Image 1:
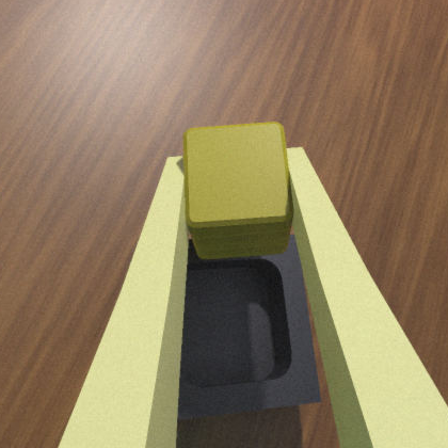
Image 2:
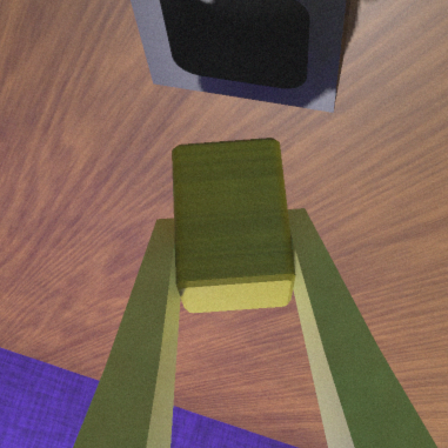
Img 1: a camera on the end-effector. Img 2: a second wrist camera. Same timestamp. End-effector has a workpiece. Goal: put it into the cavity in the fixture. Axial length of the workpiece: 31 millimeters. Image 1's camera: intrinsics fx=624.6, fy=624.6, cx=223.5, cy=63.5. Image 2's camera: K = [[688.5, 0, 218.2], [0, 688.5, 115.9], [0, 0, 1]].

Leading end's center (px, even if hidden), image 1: (239, 212)
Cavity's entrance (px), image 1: (233, 319)
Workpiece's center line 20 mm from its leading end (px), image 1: (237, 187)
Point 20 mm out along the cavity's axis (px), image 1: (255, 311)
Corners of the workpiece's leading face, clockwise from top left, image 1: (197, 176), (275, 171), (284, 250), (200, 256)
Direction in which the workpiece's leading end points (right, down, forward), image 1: [0.04, 0.50, 0.86]
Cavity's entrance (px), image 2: (235, 39)
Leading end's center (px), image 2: (226, 161)
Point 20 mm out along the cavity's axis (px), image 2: (212, 117)
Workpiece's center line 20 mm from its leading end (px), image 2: (233, 245)
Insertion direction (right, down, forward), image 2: [0.24, -0.83, 0.51]
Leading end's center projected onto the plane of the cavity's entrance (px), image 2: (242, 105)
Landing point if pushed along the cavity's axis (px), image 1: (224, 226)
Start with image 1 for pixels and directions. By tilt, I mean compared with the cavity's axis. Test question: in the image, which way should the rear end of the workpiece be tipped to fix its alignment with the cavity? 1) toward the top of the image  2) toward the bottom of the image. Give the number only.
2
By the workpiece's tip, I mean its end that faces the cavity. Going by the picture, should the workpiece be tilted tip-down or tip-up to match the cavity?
tip-up
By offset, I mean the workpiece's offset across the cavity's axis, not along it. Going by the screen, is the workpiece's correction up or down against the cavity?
The correction is down on the screen.
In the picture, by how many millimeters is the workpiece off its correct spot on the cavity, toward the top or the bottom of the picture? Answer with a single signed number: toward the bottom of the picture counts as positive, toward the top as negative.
-25.0 mm
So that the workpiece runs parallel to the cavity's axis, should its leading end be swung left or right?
Left
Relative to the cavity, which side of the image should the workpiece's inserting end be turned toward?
Left
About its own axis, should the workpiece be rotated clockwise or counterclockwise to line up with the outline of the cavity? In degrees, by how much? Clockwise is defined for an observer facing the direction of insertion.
2 degrees counterclockwise
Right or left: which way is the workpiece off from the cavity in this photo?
It's off to the left.
